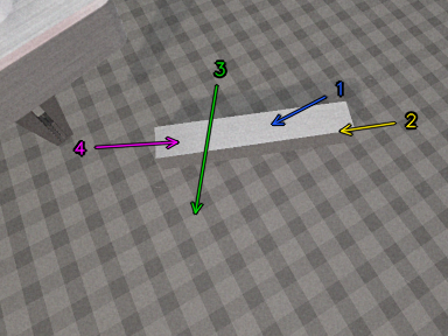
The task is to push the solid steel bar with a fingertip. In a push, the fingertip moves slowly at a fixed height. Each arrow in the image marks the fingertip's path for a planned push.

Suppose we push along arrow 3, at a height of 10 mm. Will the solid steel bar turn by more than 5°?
Yes.
